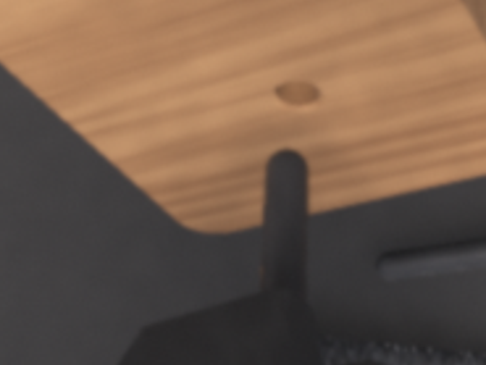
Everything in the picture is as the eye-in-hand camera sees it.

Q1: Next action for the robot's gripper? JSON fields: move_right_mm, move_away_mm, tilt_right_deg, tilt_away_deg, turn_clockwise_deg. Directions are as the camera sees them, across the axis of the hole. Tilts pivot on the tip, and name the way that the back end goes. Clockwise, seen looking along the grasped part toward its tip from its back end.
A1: {"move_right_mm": 0.9, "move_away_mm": 0.5, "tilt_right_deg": -1, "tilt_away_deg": 0, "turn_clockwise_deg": 0}

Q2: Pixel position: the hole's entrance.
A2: [297, 96]

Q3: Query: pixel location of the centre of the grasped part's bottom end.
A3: [287, 152]

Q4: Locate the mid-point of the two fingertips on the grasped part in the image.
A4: [279, 350]

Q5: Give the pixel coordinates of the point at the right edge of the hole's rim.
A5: [319, 97]

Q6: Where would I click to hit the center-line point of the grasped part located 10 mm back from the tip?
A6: [284, 237]

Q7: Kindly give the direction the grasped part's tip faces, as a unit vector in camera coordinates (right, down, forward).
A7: [0.03, -0.78, 0.62]

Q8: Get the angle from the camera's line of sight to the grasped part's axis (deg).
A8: 57°

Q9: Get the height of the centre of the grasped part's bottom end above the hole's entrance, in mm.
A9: 7.6 mm

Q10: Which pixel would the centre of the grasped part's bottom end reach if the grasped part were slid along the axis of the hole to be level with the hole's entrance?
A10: [289, 94]

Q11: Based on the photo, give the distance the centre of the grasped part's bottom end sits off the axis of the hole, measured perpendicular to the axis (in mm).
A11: 1.0 mm
